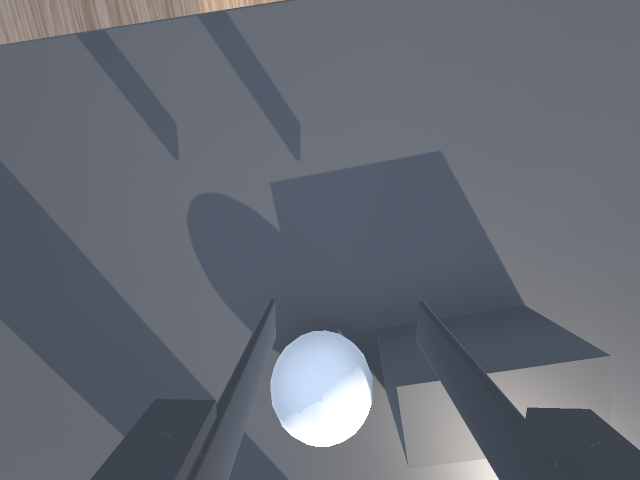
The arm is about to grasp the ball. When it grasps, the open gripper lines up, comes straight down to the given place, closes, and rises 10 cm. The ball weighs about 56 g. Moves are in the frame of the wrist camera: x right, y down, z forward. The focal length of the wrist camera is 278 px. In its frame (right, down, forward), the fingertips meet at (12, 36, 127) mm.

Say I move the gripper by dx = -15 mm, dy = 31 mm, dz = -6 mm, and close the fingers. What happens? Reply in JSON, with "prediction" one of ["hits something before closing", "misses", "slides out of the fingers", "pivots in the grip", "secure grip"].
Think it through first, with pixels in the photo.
Open fingertips: (240, 394) and (387, 397)
Their height above the table: 60 mm
Way in: clear.
Between the pads: nothing. They close 5 mm short of it.
Answer: {"prediction": "misses"}

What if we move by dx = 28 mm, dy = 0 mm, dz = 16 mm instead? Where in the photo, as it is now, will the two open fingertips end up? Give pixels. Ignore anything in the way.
(334, 309) and (459, 312)

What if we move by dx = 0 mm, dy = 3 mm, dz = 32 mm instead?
(284, 307) and (397, 309)
